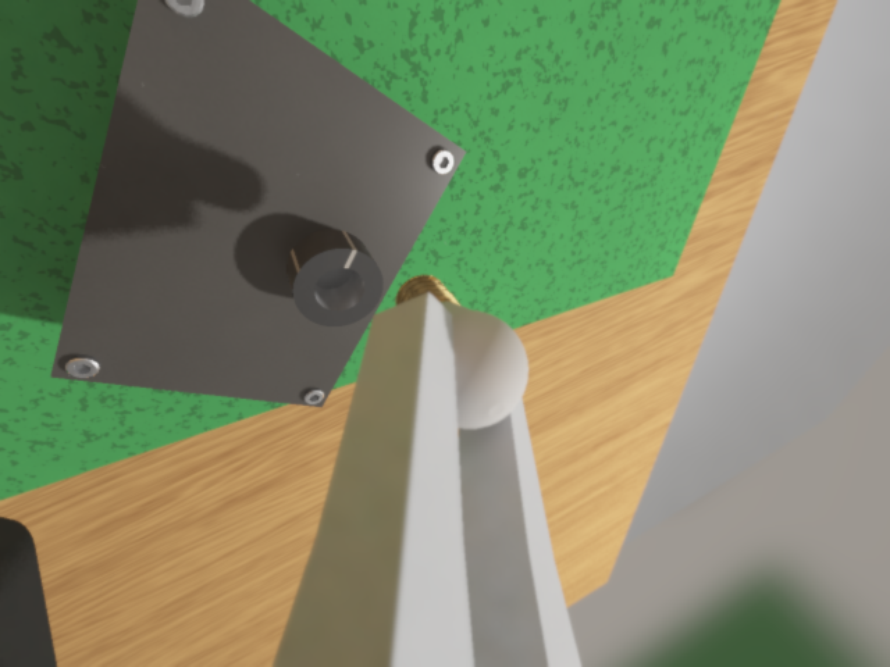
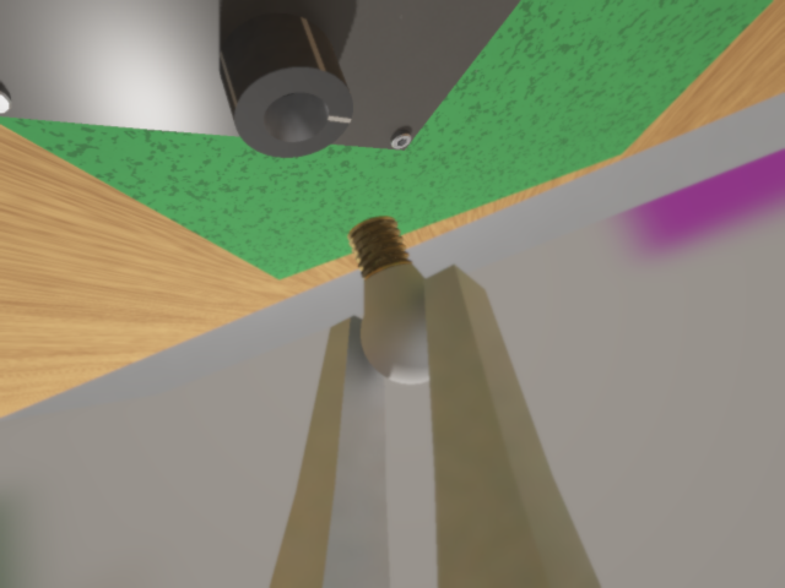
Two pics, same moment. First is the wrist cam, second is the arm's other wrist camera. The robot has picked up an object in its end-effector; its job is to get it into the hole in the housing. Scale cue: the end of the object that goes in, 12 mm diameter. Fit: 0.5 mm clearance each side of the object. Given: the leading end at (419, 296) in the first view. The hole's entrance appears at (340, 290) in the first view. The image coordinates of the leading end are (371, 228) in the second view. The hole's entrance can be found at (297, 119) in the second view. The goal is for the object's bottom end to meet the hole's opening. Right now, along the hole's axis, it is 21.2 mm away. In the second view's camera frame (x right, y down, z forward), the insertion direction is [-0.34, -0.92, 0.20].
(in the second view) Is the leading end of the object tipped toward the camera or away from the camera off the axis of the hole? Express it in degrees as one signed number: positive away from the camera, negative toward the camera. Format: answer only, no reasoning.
1
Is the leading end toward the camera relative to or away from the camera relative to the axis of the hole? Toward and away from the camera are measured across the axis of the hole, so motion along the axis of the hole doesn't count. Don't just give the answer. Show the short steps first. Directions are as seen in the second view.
The second view: leading end at (371, 228), hole at (297, 119)
The first view: leading end at (419, 296), hole at (340, 290)
Let g be the gap along the axis, d the offset away from the second view's camera, and s the offset to the right in the second view
s ≈ 7.1 mm
In the second view it looks 25.0 mm out along the axis: 0.76 g + 0.65 d - 0.04 s = 25.0
In the first view it looks 15.3 mm across the axis (right is positive): 0.98 d + 0.21 s = 15.3
Solving: g = 21.2 mm, d = 14.1 mm
=> away
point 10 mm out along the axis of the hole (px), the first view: (349, 310)
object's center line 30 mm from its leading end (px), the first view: (480, 386)
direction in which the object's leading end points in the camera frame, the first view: [-0.40, -0.58, 0.71]
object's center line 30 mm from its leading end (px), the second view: (418, 354)
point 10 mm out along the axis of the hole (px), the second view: (311, 161)
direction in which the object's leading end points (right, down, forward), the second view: [-0.34, -0.92, 0.22]
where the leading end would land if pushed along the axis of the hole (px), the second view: (342, 150)
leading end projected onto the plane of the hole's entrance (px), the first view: (389, 255)
